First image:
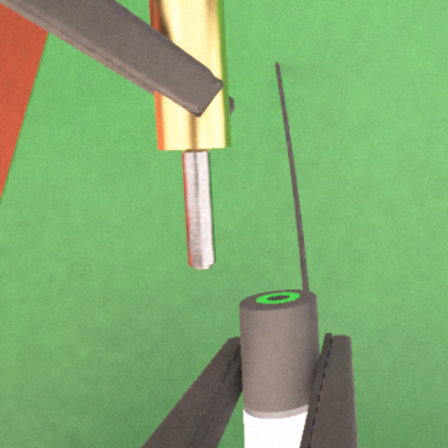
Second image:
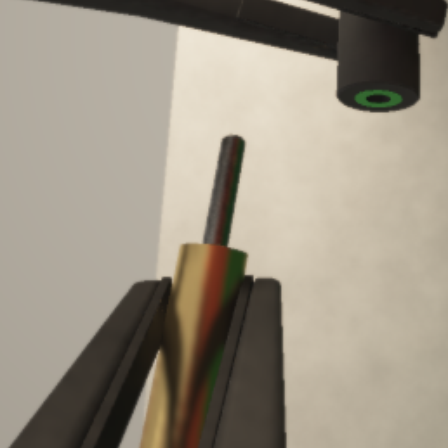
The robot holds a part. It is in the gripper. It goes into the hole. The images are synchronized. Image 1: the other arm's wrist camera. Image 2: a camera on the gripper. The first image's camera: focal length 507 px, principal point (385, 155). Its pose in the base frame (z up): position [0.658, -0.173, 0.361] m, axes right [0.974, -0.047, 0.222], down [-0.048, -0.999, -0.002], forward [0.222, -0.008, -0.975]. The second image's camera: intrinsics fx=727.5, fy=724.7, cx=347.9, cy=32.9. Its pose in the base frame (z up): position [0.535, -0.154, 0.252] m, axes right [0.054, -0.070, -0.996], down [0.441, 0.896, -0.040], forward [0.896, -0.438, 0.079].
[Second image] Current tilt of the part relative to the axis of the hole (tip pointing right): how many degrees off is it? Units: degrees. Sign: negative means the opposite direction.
+4
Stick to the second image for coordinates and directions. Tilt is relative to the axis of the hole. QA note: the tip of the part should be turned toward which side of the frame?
Left
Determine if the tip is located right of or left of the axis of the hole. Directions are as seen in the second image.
Left
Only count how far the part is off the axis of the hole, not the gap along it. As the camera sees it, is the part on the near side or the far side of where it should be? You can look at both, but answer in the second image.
the near side
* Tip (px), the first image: (202, 266)
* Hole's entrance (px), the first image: (278, 297)
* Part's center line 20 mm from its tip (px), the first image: (194, 135)
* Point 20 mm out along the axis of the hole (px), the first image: (273, 197)
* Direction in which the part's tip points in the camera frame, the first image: [0.04, 1.00, 0.04]
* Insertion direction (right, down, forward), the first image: [0.06, 1.00, -0.03]
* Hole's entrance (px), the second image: (378, 98)
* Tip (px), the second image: (234, 137)
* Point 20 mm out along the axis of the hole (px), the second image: (377, 209)
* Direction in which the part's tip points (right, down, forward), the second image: [0.10, -0.89, 0.44]
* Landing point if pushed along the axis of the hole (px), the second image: (240, 74)
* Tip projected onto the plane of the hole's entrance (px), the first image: (205, 340)
